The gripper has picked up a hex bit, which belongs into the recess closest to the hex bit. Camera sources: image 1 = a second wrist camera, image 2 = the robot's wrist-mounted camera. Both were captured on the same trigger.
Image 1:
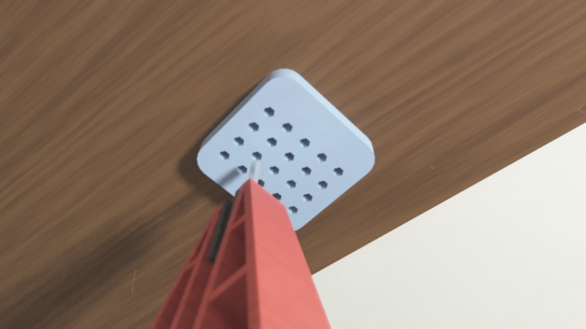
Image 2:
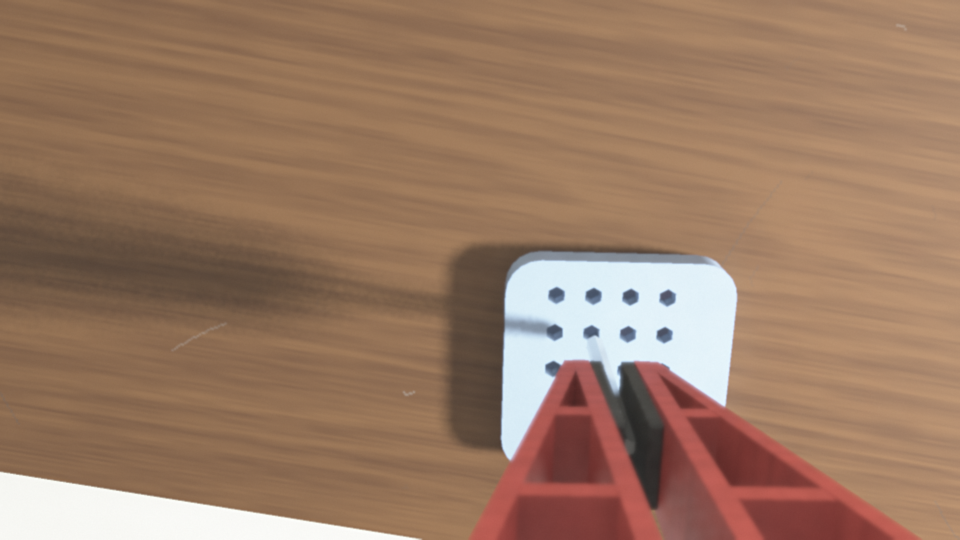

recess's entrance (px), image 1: (256, 156)
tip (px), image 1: (255, 164)
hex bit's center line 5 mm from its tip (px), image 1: (254, 171)
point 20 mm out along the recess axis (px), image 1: (251, 185)
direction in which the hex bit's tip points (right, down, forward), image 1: [0.02, -0.51, 0.86]
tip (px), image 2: (594, 343)
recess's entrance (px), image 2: (591, 333)
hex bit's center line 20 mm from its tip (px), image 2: (605, 380)
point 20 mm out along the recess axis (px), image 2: (601, 368)
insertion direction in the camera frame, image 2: [0.02, -0.28, 0.96]
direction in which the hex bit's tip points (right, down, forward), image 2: [0.02, -0.28, 0.96]
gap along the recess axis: 5.6 mm
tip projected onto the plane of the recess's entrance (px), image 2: (591, 334)
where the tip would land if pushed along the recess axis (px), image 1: (257, 156)
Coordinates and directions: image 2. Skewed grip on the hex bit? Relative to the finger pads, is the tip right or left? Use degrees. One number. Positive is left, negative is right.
-1
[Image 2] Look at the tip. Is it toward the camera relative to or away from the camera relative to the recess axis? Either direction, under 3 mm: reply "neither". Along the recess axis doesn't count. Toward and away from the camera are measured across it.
neither
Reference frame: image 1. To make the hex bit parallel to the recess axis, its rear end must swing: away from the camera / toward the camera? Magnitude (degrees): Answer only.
0 degrees
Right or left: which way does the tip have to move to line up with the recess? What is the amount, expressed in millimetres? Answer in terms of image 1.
left, 0.2 mm
